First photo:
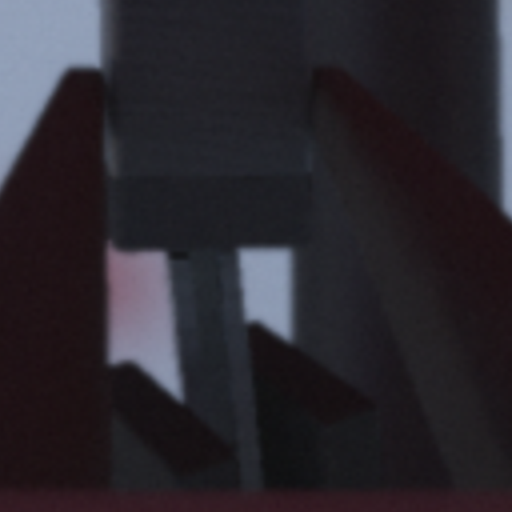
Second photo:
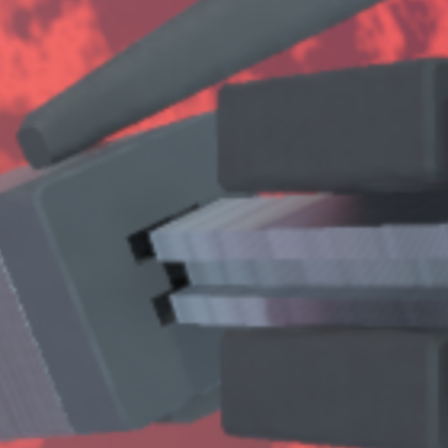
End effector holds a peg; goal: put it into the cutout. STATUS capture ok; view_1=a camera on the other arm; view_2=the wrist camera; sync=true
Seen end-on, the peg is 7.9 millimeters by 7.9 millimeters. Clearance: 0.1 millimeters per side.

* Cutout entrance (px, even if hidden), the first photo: (199, 219)
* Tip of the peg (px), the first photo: (199, 243)
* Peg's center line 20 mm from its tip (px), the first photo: (216, 407)
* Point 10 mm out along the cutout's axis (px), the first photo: (199, 304)
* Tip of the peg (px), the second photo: (200, 260)
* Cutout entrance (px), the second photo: (180, 264)
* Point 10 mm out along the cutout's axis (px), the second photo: (253, 250)
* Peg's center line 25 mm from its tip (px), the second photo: (407, 258)
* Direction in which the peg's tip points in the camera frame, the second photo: [-0.67, 0.00, 0.74]
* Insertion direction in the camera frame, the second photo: [-0.67, 0.11, 0.74]
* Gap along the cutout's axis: 2.8 mm
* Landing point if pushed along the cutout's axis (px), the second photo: (180, 264)
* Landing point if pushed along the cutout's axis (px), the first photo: (199, 219)
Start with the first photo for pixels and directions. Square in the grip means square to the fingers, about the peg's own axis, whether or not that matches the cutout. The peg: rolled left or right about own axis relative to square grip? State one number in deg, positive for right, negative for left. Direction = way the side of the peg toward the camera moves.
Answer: -21
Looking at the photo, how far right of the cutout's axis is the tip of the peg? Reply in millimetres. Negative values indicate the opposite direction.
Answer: 0.0
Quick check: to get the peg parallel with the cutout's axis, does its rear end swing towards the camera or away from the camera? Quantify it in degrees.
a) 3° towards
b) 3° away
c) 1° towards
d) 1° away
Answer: a
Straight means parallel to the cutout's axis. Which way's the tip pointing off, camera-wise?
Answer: Toward the camera.
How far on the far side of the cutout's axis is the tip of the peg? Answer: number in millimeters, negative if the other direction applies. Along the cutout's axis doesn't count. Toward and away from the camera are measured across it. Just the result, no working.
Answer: 0.0
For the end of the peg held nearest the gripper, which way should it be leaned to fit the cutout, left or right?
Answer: left
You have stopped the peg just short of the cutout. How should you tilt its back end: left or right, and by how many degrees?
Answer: Left, 6°
